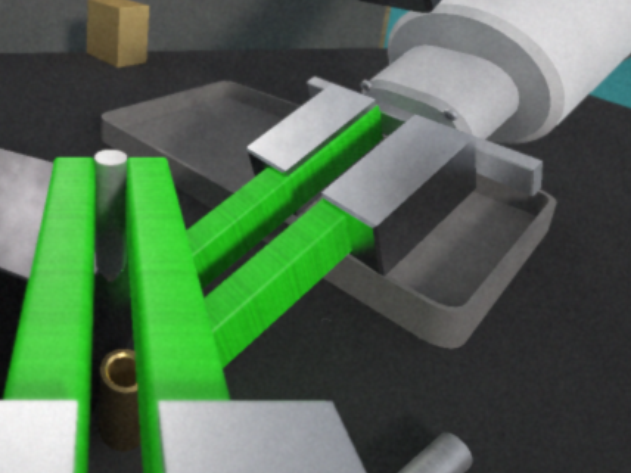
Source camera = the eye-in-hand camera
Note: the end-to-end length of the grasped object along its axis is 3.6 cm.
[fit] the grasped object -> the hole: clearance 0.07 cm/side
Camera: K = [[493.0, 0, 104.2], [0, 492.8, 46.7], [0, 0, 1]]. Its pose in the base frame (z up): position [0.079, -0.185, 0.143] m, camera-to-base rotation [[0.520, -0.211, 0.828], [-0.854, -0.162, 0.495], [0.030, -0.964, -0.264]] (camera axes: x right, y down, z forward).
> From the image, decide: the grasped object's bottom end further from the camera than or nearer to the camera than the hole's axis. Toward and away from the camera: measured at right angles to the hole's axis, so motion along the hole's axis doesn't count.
Further

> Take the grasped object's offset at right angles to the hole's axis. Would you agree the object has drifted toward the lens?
No

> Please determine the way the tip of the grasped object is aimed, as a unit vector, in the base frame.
[0.00, -0.04, -1.00]

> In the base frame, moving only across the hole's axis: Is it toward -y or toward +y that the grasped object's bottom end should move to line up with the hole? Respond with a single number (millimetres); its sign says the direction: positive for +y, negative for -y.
-5.8

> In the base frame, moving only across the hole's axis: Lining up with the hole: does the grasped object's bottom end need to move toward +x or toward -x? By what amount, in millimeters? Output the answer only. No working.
-x, 0.3 mm

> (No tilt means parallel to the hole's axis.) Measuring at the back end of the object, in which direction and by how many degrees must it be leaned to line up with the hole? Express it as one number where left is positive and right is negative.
-2°

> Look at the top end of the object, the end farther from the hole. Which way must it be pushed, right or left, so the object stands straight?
Right

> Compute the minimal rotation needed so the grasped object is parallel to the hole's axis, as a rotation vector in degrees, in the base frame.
[2, 0, 0]

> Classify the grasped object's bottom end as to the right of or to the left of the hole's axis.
Left

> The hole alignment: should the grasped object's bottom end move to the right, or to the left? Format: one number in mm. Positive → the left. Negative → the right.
-5.0
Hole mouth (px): [124, 369]
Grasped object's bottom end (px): [110, 279]
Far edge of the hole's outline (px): [125, 355]
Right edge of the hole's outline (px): [141, 371]
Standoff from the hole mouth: 26.9 mm
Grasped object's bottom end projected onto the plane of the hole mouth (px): [107, 358]
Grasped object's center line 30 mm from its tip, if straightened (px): [114, 179]
